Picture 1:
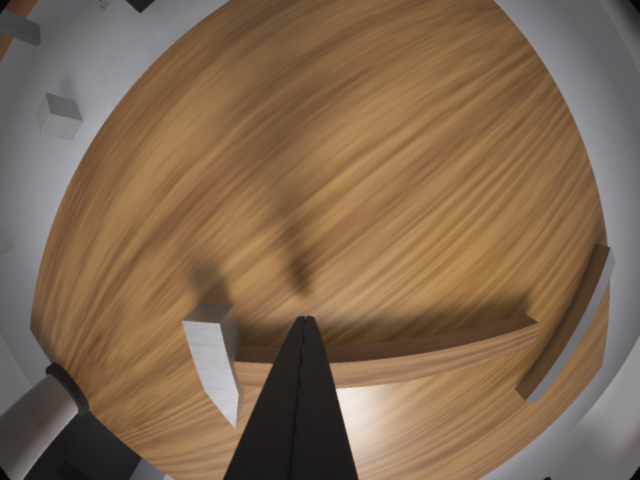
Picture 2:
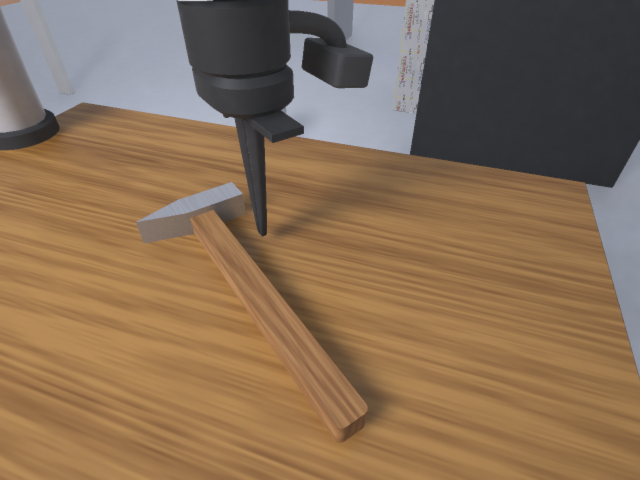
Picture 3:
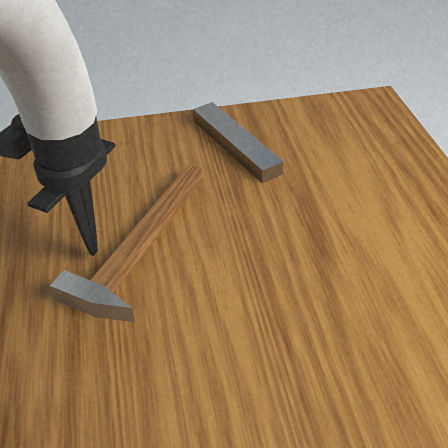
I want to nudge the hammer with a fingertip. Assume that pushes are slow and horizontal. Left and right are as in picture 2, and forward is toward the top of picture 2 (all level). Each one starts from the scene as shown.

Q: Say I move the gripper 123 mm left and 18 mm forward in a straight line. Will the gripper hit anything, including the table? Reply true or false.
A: true

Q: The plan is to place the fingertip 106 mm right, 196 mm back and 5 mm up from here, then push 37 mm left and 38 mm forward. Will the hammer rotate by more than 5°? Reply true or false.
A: false
